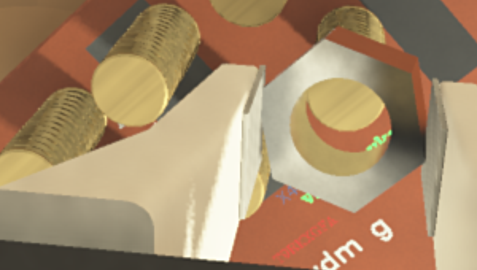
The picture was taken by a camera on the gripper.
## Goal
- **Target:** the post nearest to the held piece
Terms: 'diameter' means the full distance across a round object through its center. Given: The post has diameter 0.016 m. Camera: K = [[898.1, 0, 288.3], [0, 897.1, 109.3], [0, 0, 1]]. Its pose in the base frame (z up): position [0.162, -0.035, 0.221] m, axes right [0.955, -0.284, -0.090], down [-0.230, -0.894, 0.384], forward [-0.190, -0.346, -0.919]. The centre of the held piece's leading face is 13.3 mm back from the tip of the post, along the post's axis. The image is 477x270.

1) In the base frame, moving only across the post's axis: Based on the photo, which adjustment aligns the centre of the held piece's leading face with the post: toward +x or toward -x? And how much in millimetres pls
2.2 mm -x

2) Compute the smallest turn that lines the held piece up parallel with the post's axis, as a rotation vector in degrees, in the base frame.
[10, 5, 0]

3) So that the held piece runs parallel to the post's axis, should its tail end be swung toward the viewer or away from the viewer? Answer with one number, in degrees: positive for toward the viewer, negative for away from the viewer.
-8

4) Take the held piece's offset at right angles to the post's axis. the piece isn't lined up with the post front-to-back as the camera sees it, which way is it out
forward, toward the camera

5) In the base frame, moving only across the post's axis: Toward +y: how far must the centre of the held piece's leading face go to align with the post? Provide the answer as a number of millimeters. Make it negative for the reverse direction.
-2.5

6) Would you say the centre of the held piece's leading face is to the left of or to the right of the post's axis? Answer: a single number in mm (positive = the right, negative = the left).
1.3

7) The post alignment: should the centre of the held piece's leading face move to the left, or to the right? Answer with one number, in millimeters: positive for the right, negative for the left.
-1.3

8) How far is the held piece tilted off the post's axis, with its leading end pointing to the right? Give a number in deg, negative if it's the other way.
7

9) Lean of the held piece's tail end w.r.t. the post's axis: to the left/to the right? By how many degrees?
7 deg left

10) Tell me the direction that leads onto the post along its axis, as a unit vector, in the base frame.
[0.00, 0.00, -1.00]

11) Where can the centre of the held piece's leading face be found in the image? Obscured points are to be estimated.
x=351, y=107

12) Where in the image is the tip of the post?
x=346, y=95

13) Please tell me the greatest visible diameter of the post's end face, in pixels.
75

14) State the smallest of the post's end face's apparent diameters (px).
69

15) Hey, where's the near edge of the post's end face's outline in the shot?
x=348, y=60

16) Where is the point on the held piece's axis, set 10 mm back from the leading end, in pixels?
x=343, y=122

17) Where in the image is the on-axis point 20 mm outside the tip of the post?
x=342, y=138

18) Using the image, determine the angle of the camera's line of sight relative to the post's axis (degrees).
22

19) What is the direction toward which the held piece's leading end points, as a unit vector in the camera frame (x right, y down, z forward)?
[0.21, -0.25, 0.95]

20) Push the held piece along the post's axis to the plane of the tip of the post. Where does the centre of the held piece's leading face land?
x=353, y=80
